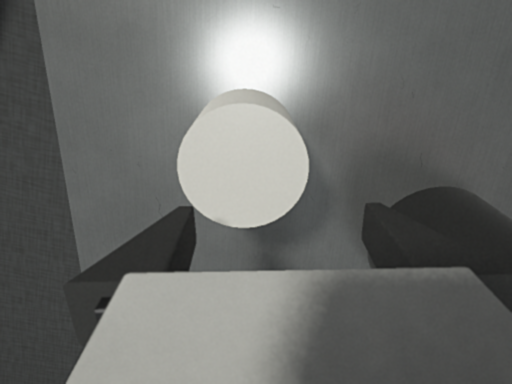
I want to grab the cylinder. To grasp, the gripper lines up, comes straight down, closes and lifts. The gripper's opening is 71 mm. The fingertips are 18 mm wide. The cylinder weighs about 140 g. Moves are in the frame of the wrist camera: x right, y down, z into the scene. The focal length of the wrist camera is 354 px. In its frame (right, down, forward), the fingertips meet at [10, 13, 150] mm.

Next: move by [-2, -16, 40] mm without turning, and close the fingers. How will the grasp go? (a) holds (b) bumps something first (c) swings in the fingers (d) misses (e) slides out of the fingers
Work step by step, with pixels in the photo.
Open fingertips: [203, 187] and [335, 184]
Their height above the table: 31 mm
Way in: a finger hits the cylinder at [197, 191].
Answer: b
